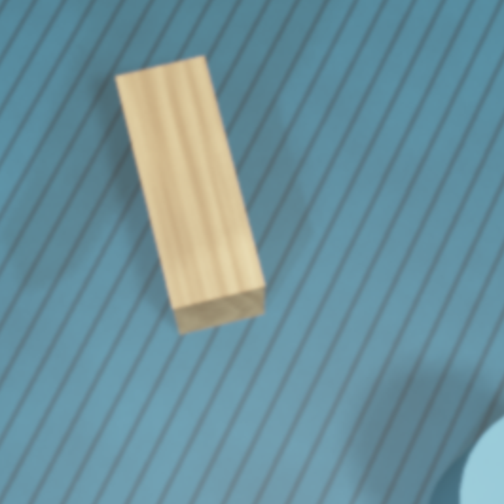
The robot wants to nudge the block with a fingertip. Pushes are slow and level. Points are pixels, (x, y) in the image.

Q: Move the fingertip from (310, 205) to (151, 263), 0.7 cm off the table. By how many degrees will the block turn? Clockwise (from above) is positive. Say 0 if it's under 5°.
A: 46
